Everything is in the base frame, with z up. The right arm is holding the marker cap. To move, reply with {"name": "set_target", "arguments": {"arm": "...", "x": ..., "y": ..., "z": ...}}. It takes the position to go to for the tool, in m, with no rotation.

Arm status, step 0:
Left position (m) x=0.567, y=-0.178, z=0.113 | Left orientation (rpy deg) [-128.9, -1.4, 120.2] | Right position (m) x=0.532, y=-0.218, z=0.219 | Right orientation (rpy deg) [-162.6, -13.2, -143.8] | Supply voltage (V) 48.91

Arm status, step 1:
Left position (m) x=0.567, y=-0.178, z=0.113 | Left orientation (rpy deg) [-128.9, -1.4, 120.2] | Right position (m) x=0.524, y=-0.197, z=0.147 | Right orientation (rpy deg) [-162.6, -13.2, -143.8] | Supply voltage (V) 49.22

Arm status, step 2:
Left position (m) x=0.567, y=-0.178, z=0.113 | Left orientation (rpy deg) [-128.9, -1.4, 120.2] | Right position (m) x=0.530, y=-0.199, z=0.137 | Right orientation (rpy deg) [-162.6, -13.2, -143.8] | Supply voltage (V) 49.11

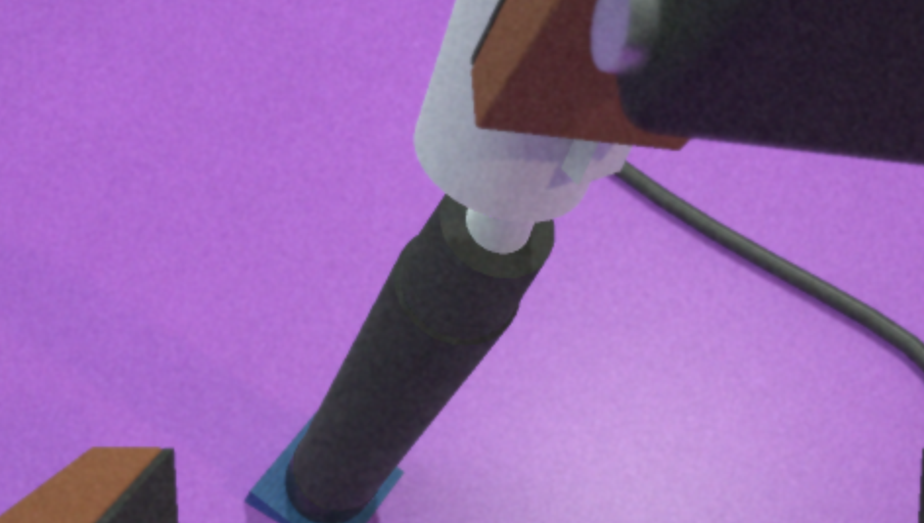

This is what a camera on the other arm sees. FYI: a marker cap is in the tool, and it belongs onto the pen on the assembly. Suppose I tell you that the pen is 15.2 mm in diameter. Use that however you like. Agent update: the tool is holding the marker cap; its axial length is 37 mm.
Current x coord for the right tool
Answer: 0.530

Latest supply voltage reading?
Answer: 49.11 V

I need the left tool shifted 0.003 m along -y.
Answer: {"name": "set_target", "arguments": {"arm": "left", "x": 0.567, "y": -0.181, "z": 0.113}}
